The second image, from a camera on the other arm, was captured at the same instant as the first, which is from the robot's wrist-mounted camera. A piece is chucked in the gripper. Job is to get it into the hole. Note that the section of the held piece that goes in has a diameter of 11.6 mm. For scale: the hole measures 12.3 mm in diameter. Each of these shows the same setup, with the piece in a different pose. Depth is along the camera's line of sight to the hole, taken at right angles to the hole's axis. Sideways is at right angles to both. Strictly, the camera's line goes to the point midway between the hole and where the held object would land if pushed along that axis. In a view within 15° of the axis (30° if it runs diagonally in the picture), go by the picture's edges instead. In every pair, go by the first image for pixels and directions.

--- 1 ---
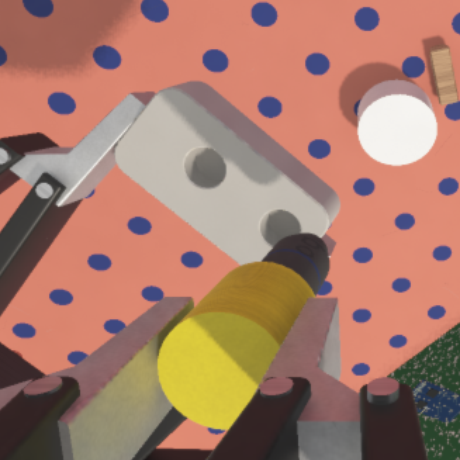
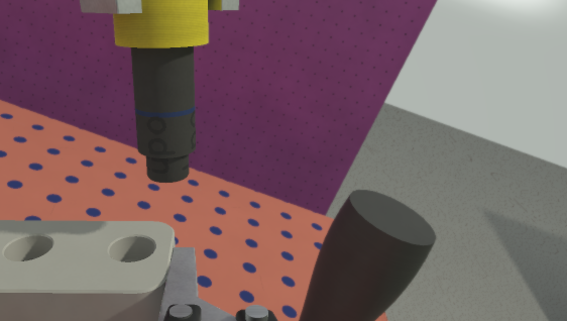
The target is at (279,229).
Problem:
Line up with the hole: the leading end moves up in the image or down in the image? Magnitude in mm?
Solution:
down, 0.3 mm

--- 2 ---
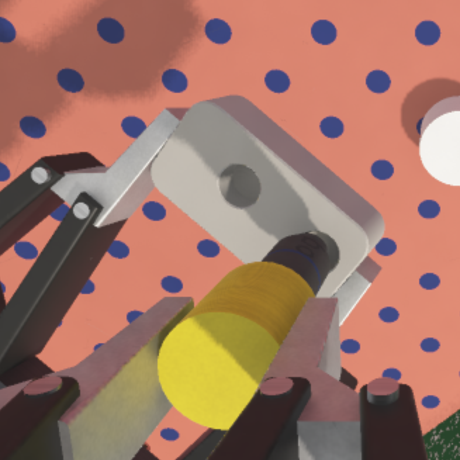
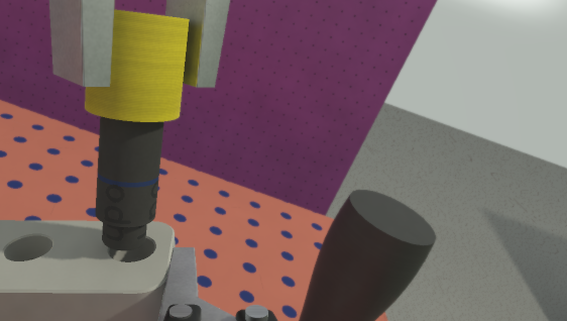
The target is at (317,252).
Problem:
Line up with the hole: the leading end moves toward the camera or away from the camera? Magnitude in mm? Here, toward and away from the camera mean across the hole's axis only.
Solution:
toward, 0.5 mm

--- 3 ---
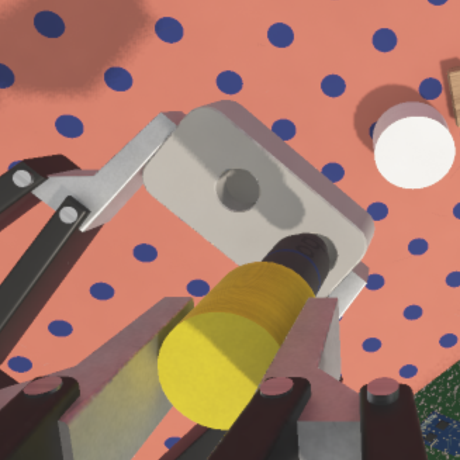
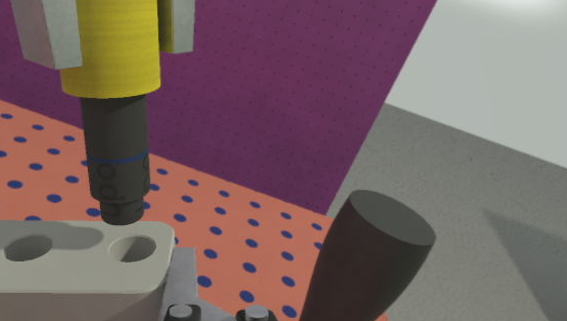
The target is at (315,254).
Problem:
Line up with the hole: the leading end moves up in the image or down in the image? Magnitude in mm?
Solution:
down, 3.9 mm

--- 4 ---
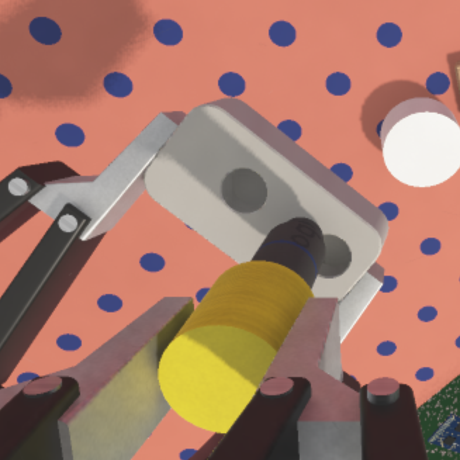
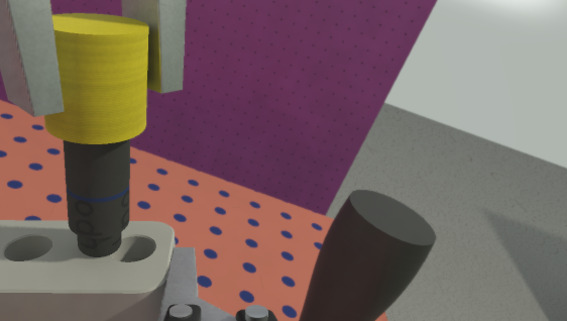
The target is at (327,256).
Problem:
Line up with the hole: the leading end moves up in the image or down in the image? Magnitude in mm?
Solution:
down, 6.1 mm

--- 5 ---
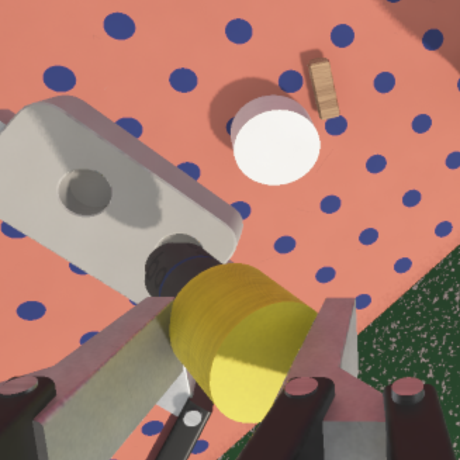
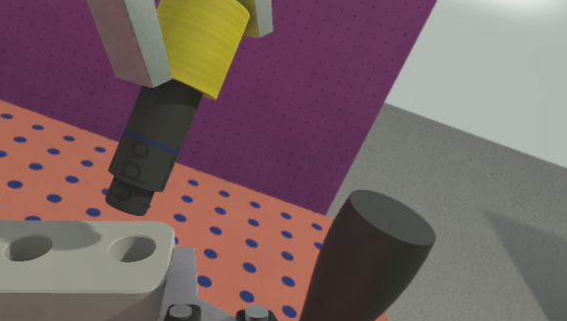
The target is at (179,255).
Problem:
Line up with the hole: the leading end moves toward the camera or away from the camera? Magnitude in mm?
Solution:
away, 1.9 mm
